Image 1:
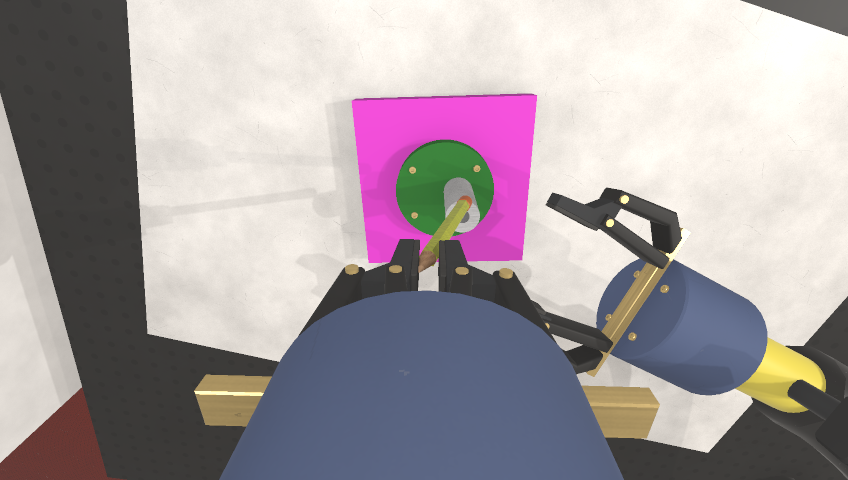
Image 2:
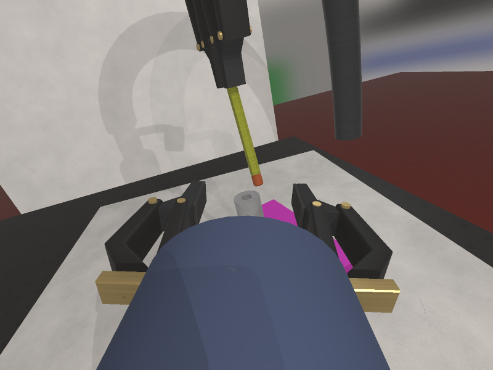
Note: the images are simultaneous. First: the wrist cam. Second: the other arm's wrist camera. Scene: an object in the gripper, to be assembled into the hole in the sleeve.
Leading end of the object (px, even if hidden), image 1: (465, 201)
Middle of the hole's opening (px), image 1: (462, 216)
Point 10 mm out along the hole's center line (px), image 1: (463, 222)
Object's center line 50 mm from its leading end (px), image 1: (446, 229)
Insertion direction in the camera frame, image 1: [0.02, -0.43, 0.90]
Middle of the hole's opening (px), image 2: (246, 197)
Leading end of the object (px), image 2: (258, 185)
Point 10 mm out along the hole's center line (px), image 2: (244, 186)
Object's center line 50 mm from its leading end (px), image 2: (242, 125)
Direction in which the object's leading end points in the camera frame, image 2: [0.27, 0.94, 0.19]
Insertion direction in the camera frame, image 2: [0.20, 0.88, 0.44]
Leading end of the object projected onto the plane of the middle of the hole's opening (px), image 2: (260, 191)
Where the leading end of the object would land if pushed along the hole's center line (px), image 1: (465, 198)
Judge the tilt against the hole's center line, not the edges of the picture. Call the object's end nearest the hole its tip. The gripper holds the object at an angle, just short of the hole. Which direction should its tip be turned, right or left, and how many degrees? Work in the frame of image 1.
Left, 14 degrees
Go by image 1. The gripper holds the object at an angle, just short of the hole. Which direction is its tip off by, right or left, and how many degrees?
Right, 14 degrees
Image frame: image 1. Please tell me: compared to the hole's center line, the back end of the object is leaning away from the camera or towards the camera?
Towards
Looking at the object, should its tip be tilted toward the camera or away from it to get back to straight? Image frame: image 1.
toward
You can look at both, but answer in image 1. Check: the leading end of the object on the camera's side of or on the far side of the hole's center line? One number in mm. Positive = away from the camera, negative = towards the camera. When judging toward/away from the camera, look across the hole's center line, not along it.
-12.1
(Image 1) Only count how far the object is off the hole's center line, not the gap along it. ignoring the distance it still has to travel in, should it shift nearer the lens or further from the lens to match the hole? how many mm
further from the lens, 12.1 mm
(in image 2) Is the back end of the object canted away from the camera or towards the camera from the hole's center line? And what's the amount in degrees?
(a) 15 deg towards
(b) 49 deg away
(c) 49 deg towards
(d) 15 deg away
d
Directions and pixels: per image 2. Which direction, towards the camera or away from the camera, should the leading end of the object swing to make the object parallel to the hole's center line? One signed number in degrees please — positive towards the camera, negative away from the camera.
-15
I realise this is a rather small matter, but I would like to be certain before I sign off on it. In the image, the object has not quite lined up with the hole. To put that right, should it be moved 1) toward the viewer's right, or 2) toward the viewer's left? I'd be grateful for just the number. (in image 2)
2
